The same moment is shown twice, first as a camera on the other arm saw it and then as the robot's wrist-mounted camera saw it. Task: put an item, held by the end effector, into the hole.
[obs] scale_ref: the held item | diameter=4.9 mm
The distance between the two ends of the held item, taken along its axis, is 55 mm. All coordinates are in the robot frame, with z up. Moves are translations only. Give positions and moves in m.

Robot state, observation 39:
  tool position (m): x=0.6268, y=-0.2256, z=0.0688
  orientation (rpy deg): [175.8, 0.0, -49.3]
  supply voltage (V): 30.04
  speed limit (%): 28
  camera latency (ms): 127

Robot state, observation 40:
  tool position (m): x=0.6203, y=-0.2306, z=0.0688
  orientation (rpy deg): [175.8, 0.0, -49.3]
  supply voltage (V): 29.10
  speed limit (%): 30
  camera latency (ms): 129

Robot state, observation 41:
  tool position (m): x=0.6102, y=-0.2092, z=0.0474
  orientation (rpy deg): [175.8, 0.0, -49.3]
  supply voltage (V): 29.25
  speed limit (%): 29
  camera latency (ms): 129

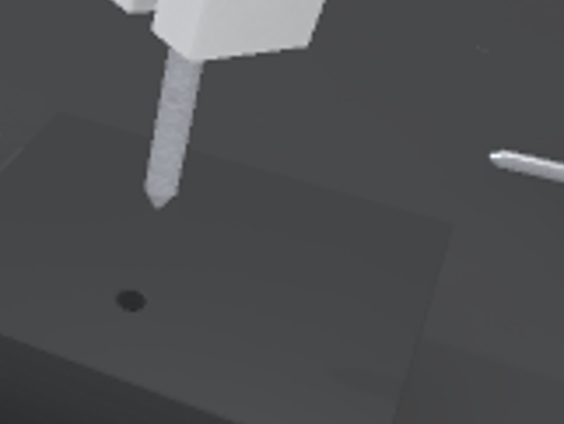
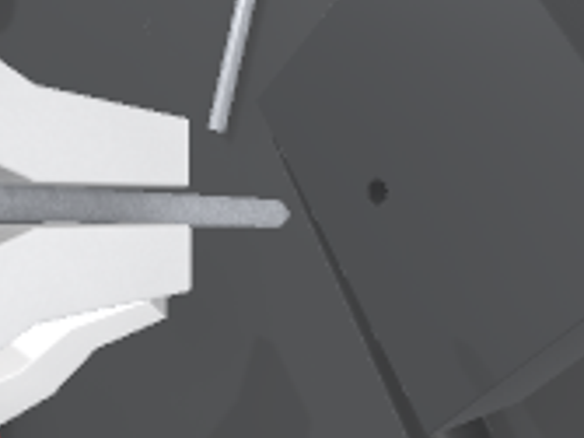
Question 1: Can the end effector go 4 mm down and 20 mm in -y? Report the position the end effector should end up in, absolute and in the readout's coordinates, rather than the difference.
x=0.6102, y=-0.2292, z=0.0434
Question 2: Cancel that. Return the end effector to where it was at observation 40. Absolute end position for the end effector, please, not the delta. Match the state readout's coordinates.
x=0.6203, y=-0.2306, z=0.0688
